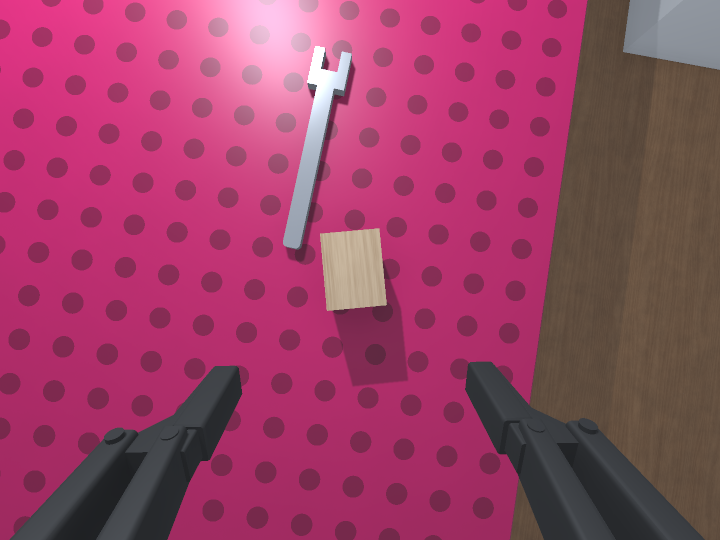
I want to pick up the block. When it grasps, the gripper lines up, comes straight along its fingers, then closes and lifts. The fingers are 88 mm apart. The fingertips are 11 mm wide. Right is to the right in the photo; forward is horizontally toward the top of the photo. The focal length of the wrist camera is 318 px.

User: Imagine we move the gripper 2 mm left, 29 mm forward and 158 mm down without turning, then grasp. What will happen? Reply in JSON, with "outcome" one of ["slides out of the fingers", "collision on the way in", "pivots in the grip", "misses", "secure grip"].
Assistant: {"outcome": "secure grip"}

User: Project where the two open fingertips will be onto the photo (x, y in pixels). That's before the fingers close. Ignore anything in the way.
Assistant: (302, 293) and (401, 291)

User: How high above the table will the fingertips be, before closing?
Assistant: 5 mm

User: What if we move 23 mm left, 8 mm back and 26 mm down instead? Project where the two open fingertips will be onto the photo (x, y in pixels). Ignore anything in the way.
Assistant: (210, 382) and (398, 379)

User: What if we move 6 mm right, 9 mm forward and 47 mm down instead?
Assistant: (283, 336) and (446, 334)

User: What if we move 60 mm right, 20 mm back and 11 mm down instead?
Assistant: (391, 418) and (595, 414)

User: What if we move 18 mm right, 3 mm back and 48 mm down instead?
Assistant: (306, 359) and (468, 356)

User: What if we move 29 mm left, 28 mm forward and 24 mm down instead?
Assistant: (198, 304) and (386, 302)

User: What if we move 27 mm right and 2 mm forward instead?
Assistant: (311, 374) and (534, 370)

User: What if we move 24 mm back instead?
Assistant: (240, 443) and (466, 438)
